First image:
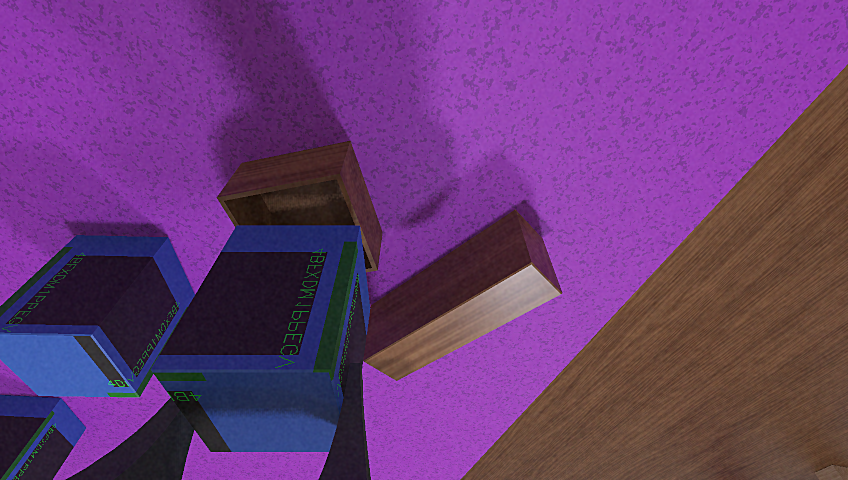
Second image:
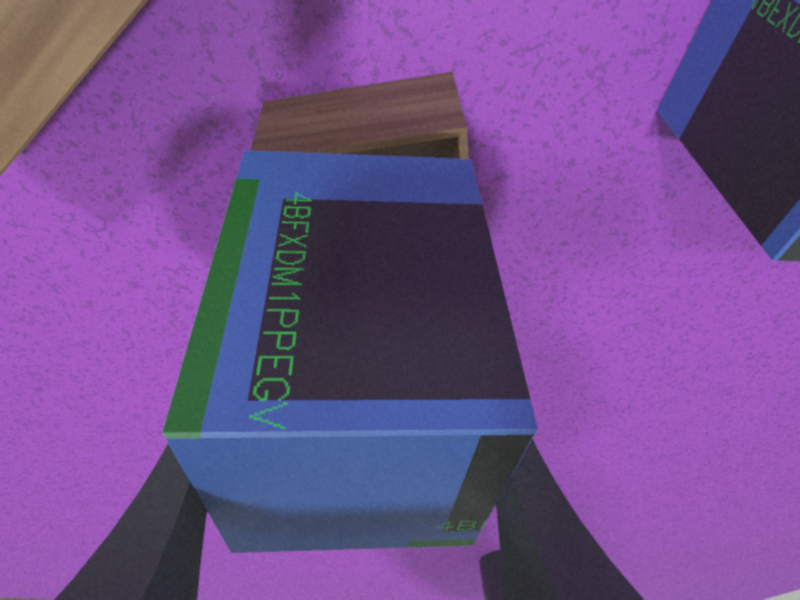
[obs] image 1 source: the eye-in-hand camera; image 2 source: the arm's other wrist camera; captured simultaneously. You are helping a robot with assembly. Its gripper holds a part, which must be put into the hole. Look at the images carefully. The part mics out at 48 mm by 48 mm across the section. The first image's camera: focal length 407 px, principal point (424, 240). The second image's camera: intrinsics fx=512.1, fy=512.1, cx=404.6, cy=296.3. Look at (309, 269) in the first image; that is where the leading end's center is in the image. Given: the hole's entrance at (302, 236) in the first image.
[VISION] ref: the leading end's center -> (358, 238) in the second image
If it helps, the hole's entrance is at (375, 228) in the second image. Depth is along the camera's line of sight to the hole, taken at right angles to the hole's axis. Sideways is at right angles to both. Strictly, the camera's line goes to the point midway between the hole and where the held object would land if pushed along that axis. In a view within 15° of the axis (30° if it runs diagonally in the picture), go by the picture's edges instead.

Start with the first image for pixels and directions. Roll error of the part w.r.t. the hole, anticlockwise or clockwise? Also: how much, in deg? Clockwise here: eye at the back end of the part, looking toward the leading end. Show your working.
Across its leading end, its midline runs from (254, 269) to (364, 269)
Matched to the hole, that would run from (258, 278) to (362, 261)
So it's rolled about 12° clockwise
=> 12° clockwise
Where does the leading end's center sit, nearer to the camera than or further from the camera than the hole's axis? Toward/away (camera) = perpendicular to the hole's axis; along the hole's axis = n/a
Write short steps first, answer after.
The first image: leading end at (309, 269), hole at (302, 236)
The second image: leading end at (358, 238), hole at (375, 228)
Let g be the gap along the axis, d the offset away from the first image's camera, and s the offset to the right in the first image
s ≈ 7.2 mm
In the first image it looks 12.4 mm out along the axis: 0.66 g + 0.75 d - 0.02 s = 12.4
In the second image it looks 2.5 mm out along the axis: 0.65 g - 0.68 d - 0.34 s = 2.5
Solving: g = 13.1 mm, d = 5.2 mm
=> Further
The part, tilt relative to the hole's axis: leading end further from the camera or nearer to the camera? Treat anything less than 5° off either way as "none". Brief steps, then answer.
Leading end at (309, 269)
50 mm back along its center line: (276, 373)
If it were straight, that would be at (276, 373)
The difference has a component of 0.0 px further from the camera
At about 1.69 px/mm, that's 0.0 / 1.69 = 0.0 mm
Its back end leans asin(0.0 / 50) = 0° that way
=> none
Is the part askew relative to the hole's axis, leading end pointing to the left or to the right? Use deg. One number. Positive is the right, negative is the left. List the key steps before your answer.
Leading end at (309, 269)
50 mm back along its center line: (276, 373)
If it were straight, that would be at (276, 373)
The difference has a component of 0.0 px to the left
At about 3.12 px/mm, that's 0.0 / 3.12 = 0.0 mm
Its back end leans asin(0.0 / 50) = 0° that way
=> 0
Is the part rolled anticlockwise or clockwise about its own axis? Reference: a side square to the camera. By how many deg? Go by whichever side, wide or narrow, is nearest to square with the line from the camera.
22° anticlockwise
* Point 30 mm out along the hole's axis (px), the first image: (284, 285)
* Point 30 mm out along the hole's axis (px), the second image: (376, 310)
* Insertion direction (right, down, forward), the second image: [-0.05, -0.74, 0.67]
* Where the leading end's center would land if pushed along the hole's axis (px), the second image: (359, 205)
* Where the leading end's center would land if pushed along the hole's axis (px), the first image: (315, 249)
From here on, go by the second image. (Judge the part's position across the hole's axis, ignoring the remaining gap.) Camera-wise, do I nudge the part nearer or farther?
farther
